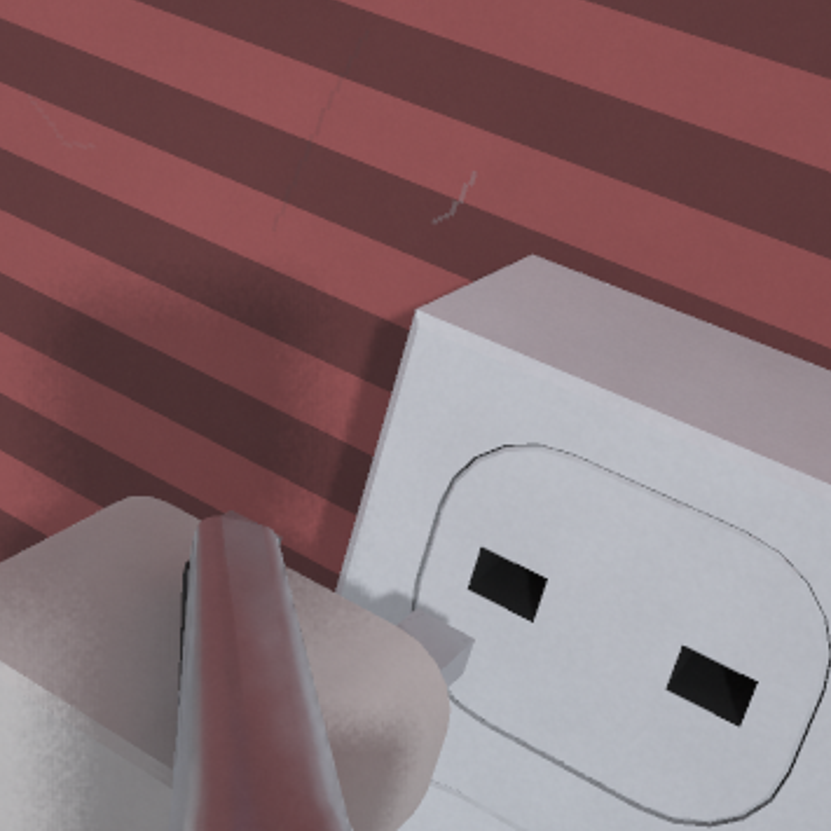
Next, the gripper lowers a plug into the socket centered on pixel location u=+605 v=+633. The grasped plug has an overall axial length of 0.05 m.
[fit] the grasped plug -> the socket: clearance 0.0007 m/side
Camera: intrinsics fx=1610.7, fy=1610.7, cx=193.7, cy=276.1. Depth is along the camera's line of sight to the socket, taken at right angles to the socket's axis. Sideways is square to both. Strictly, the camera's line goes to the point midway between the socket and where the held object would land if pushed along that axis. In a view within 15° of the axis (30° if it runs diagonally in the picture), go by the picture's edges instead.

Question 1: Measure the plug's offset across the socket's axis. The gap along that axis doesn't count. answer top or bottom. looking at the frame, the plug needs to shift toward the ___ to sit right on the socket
bottom

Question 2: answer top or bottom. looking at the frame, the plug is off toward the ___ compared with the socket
top

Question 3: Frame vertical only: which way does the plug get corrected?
Toward the bottom

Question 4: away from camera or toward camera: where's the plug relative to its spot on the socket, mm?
away from camera, 10.8 mm
